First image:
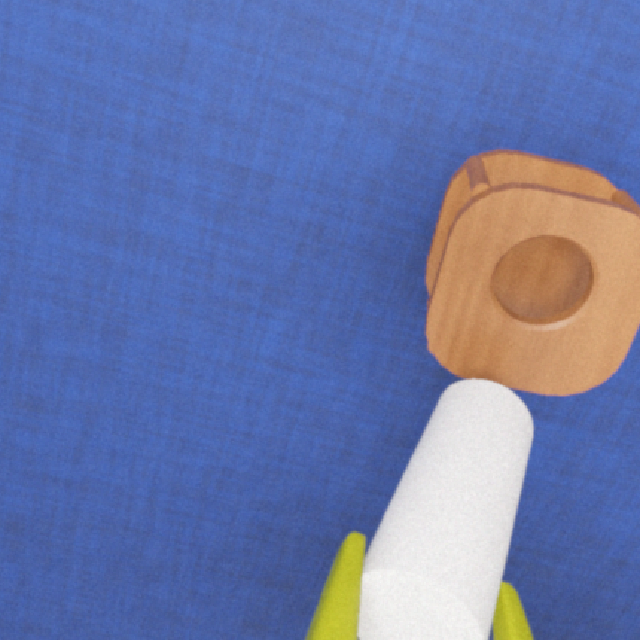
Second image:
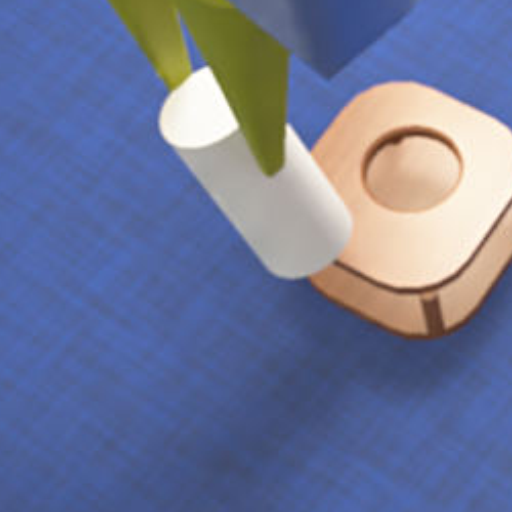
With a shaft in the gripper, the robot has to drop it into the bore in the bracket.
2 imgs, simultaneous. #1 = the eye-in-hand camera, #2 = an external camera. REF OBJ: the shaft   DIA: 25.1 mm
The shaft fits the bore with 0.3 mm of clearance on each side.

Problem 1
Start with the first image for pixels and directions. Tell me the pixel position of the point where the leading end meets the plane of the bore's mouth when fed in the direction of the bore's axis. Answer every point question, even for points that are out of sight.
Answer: [479, 391]

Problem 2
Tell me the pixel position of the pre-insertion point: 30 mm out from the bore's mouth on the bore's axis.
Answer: [572, 359]

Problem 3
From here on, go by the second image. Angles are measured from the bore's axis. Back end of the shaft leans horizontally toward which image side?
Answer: Left

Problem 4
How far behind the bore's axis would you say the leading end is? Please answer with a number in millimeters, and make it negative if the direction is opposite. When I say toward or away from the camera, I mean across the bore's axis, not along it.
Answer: -19.7

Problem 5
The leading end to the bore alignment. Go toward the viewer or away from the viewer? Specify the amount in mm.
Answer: 19.7 mm away

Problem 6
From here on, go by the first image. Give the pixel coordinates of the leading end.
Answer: [483, 421]

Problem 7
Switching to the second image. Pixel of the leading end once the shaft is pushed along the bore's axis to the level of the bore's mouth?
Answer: [313, 259]

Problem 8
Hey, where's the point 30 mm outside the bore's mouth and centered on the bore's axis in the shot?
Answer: [399, 107]

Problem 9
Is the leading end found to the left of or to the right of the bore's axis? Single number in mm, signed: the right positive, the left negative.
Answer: -30.9

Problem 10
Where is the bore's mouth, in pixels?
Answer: [411, 168]

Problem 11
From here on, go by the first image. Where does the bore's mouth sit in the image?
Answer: [544, 284]

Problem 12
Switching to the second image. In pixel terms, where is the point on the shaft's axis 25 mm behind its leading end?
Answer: [263, 178]

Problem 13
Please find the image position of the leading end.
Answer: [307, 237]

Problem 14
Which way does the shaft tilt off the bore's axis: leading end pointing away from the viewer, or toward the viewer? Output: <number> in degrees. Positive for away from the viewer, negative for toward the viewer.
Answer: -13

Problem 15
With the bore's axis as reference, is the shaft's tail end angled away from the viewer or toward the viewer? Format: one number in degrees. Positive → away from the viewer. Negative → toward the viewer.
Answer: +13

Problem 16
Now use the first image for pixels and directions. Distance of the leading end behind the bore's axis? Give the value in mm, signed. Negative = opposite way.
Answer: +28.6

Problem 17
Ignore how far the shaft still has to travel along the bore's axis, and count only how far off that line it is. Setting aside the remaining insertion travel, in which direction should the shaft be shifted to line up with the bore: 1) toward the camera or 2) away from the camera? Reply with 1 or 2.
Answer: 1
